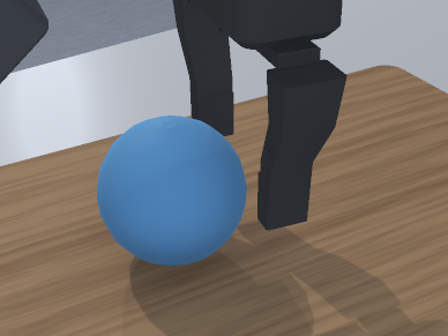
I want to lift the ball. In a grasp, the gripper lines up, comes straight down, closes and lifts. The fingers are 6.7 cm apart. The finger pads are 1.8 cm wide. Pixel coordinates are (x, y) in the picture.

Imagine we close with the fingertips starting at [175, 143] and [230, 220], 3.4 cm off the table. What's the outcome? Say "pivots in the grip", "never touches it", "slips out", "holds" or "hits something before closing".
holds
